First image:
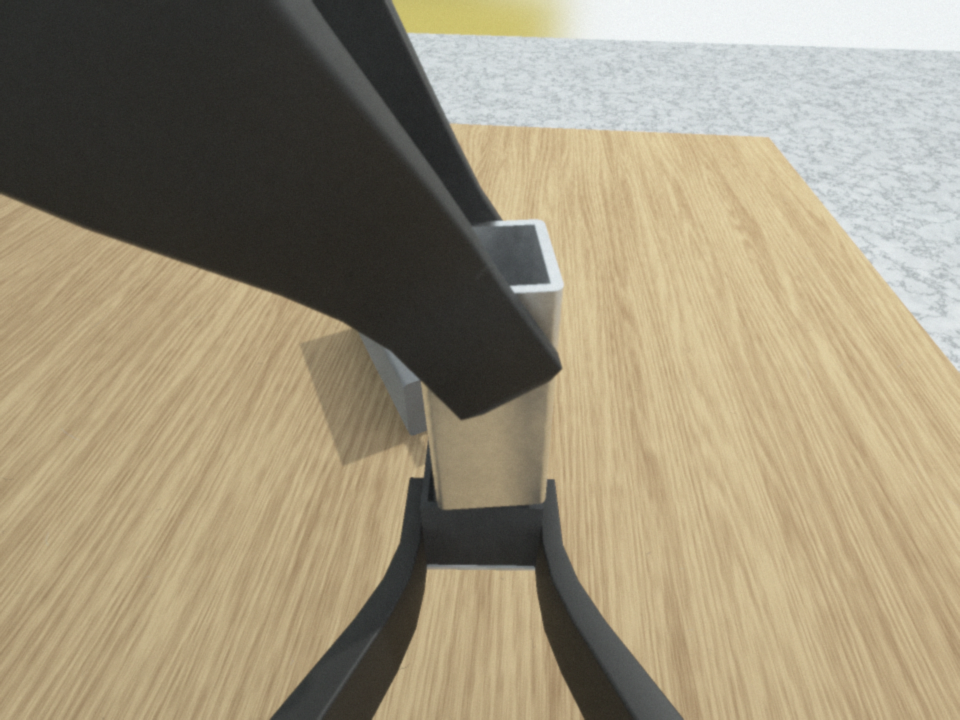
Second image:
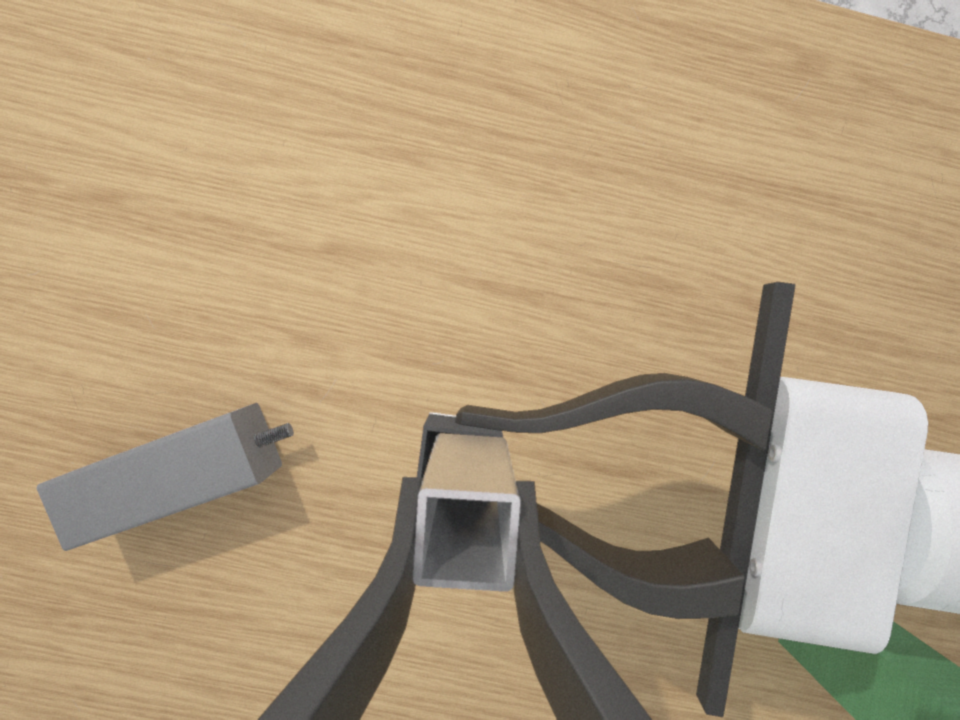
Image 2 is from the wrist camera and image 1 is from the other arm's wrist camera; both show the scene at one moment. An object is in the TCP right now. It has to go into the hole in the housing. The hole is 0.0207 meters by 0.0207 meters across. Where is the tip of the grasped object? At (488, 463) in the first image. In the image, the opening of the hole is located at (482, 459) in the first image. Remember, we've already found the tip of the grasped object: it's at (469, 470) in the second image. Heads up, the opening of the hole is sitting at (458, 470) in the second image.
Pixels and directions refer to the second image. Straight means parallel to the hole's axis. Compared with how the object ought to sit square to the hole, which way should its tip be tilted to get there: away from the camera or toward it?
Away from the camera
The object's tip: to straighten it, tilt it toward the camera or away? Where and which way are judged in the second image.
Away, by 2°.
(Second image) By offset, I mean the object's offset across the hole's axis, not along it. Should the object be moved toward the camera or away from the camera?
away from the camera
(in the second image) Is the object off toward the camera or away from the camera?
toward the camera
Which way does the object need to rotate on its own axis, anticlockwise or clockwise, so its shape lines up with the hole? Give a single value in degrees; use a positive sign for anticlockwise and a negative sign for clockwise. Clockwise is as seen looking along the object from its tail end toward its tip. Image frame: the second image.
-4
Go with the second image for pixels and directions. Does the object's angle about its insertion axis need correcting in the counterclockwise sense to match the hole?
No.
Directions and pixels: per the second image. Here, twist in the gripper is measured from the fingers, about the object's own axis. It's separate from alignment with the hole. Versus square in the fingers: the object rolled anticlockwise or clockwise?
Clockwise
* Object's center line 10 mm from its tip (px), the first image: (487, 428)
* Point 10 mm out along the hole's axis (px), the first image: (483, 425)
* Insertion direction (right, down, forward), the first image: [-0.01, 0.76, 0.65]
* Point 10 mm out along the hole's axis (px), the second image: (456, 480)
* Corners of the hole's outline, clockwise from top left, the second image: (427, 430), (498, 439), (488, 509), (417, 500)
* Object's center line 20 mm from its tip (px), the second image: (468, 494)
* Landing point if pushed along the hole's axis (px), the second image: (469, 467)
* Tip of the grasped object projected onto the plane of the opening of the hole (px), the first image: (488, 471)
